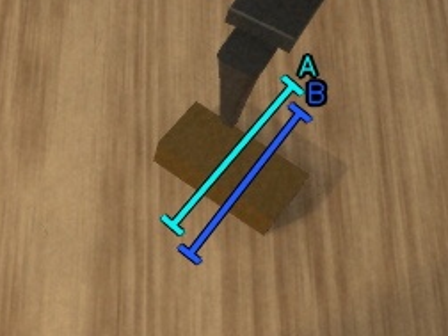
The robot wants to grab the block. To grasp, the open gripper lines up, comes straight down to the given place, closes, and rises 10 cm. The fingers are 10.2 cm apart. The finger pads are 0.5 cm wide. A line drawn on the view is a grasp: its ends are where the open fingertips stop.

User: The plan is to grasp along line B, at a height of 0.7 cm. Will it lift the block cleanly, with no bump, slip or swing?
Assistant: Yes.
